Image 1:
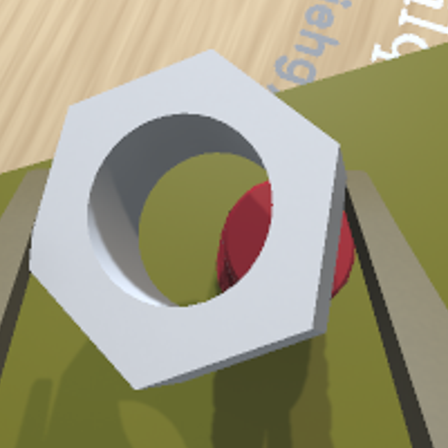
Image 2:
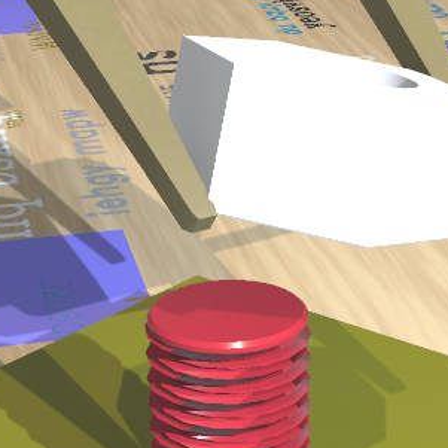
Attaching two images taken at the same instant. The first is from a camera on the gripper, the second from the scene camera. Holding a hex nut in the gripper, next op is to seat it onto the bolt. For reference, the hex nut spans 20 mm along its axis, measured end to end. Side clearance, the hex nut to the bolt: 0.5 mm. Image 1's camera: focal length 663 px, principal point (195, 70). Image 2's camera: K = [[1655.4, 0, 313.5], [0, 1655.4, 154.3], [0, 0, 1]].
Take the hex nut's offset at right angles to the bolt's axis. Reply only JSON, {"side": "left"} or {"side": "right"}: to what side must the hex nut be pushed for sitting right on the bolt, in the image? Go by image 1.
{"side": "right"}
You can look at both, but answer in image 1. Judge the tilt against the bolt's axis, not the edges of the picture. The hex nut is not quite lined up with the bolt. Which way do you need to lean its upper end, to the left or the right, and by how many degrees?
To the right, 15°
